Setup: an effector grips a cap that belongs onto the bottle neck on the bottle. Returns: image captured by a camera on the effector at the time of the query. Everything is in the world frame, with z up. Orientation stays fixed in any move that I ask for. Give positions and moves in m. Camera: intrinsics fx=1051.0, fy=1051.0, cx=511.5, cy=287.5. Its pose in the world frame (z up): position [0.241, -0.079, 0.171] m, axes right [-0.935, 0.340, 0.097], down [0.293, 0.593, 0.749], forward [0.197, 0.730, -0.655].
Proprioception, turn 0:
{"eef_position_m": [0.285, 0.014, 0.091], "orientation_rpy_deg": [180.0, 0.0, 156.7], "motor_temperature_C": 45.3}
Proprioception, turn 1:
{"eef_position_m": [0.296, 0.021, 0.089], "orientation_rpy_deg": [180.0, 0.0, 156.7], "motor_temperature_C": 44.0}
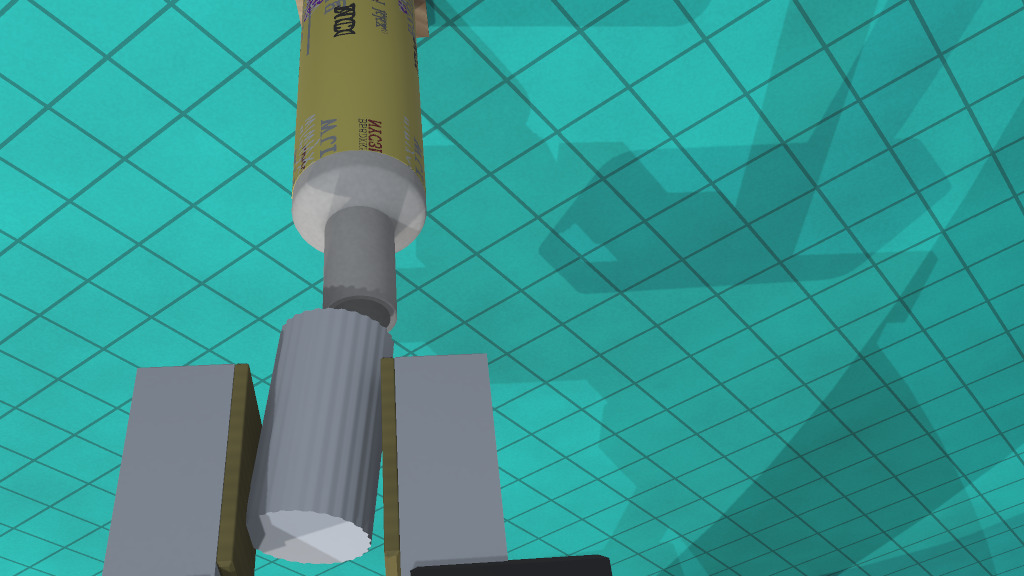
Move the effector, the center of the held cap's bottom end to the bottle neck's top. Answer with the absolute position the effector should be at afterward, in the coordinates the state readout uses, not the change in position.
[0.294, 0.023, 0.084]
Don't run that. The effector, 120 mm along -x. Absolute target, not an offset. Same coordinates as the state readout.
[0.176, 0.021, 0.089]
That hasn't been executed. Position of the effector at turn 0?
[0.285, 0.014, 0.091]
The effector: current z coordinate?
0.089
